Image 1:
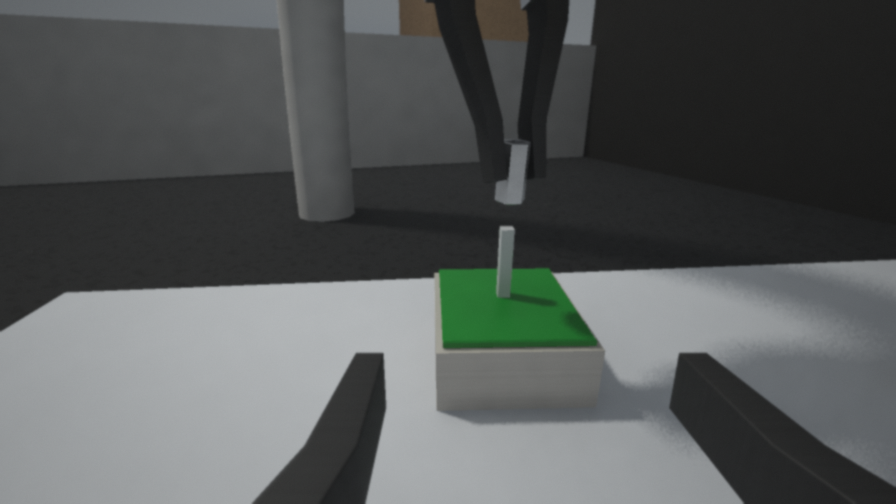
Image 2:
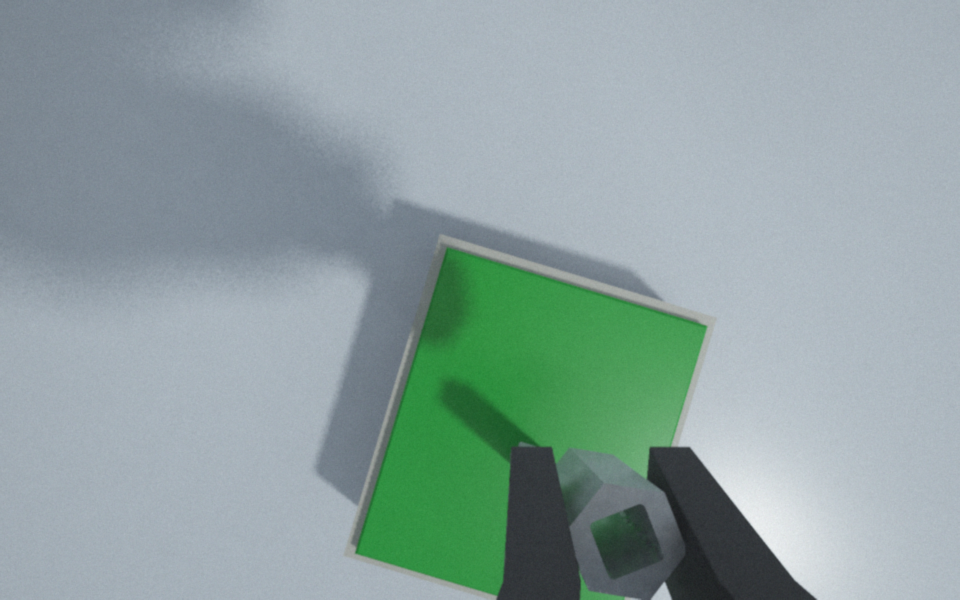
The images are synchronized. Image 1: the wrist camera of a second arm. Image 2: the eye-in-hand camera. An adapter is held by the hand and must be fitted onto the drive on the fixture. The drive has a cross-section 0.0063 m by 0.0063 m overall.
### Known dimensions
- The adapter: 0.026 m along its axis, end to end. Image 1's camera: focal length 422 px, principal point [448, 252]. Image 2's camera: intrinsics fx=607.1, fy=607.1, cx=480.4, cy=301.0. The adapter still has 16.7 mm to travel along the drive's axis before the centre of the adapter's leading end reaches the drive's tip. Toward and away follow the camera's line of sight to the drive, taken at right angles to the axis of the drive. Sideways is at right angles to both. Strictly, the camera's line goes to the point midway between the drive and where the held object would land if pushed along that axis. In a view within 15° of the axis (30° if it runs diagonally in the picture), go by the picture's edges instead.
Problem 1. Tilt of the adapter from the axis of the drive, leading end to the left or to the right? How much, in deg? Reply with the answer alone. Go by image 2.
2° left

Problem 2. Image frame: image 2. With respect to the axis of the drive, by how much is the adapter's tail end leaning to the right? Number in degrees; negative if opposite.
2

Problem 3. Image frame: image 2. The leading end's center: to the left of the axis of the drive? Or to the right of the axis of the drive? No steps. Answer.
right

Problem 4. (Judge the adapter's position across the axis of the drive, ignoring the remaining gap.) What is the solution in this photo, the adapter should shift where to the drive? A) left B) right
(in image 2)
A

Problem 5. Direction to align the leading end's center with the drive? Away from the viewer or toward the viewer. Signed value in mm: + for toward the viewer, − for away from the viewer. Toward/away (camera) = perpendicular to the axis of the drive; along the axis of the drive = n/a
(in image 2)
-6.9

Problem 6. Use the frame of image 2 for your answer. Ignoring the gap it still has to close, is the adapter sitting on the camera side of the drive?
Yes

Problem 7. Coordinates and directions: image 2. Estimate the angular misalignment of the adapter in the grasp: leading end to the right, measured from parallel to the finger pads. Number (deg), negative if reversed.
0

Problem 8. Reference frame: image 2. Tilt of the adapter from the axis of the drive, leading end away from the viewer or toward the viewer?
away

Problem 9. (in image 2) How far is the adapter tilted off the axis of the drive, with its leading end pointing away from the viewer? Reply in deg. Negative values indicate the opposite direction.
5
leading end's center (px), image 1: [509, 200]
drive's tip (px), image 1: [507, 228]
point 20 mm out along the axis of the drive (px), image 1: [509, 188]
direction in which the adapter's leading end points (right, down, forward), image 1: [-0.03, 0.90, 0.44]
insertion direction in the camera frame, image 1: [-0.01, 0.93, 0.36]
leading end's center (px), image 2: [585, 489]
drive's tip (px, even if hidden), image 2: [544, 510]
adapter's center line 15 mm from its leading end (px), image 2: [605, 515]
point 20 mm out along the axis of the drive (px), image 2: [559, 557]
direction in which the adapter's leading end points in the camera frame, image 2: [-0.01, 0.08, 1.00]
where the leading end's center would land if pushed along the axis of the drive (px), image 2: [569, 460]
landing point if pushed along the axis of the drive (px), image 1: [507, 234]

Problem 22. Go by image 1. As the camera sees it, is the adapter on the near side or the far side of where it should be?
the near side

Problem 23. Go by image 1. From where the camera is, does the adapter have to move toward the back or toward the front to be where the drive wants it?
back

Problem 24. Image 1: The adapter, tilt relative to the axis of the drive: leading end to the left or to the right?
left

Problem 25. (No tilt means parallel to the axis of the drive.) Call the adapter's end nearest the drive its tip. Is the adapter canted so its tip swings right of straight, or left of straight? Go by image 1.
Left

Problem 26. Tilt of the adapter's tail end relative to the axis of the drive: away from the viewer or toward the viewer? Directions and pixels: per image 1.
toward
